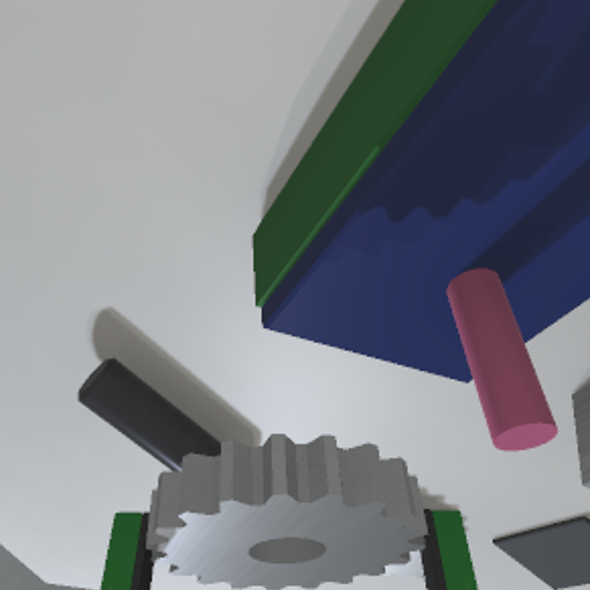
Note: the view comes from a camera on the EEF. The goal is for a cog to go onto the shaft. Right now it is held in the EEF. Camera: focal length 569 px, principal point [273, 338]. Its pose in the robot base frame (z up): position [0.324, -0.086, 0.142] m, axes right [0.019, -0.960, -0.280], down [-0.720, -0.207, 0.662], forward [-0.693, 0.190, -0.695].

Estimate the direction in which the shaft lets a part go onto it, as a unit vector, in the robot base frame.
[0.17, 0.33, -0.93]
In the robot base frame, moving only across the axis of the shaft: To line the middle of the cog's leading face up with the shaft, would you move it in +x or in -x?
+x
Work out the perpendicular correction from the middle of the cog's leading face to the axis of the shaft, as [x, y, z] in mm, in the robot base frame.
[10.0, -45.4, -14.3]
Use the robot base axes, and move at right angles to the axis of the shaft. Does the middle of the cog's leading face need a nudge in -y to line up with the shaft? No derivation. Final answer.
Yes
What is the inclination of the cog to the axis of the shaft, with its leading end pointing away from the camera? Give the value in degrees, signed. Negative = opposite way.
3
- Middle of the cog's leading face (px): [285, 498]
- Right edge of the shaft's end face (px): [557, 432]
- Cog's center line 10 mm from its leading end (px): [287, 548]
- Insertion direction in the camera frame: [-0.05, -0.81, 0.59]
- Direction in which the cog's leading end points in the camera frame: [-0.03, -0.78, 0.63]
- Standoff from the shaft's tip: 7 mm
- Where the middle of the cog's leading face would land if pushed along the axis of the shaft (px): [283, 468]
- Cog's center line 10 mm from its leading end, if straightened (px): [288, 549]
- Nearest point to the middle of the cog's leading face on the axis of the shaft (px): [535, 468]
